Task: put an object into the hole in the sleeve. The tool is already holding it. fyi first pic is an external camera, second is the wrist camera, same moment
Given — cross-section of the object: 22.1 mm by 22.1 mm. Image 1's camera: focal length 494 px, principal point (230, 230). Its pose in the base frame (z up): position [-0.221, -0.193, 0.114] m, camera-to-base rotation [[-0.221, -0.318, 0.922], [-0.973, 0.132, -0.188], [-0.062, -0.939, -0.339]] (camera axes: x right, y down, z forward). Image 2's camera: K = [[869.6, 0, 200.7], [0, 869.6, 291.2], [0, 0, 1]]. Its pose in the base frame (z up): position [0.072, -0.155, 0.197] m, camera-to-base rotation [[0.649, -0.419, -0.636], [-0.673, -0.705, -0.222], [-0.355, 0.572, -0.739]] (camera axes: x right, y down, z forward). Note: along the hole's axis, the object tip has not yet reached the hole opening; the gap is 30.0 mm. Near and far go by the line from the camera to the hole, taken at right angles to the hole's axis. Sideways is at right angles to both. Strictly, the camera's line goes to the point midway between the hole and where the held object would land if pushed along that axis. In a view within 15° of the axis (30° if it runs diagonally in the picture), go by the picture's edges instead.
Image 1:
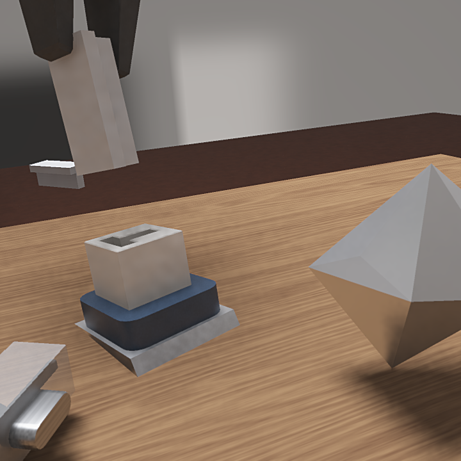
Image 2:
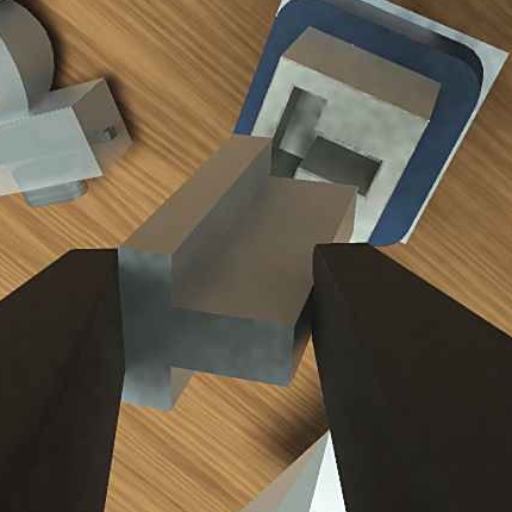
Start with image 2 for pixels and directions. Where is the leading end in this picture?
(292, 201)

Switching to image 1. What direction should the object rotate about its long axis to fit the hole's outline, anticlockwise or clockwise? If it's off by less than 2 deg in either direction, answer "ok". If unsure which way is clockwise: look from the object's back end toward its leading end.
Clockwise

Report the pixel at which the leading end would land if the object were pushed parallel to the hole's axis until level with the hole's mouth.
(127, 235)

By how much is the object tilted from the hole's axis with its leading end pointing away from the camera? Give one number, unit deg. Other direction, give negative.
-5

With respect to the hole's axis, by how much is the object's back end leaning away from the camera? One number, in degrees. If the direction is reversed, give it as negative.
5

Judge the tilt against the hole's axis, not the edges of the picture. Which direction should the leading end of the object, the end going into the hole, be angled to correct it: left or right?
left

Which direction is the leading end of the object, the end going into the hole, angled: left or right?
right

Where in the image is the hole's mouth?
(132, 235)

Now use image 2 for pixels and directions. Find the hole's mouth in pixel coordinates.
(323, 157)

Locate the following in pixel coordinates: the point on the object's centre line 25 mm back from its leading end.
(258, 256)

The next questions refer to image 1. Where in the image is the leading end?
(114, 168)

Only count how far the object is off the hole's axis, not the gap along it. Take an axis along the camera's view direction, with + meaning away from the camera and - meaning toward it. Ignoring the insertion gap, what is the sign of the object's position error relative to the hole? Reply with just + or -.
+

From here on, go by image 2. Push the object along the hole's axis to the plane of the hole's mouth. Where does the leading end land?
(327, 142)

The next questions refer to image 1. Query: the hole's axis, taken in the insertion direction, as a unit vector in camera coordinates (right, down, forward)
[0.14, 0.96, 0.25]

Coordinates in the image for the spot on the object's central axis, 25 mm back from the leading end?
(100, 108)
